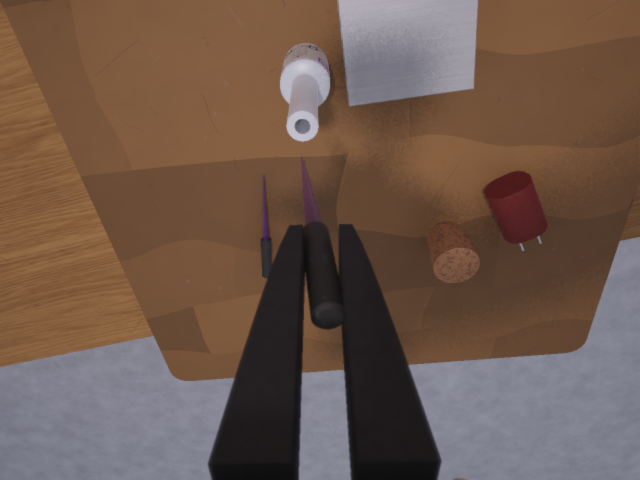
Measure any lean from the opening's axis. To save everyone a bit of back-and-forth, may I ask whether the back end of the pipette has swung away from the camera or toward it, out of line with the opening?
Toward
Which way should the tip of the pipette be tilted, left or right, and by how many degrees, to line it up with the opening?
Right, 5 degrees
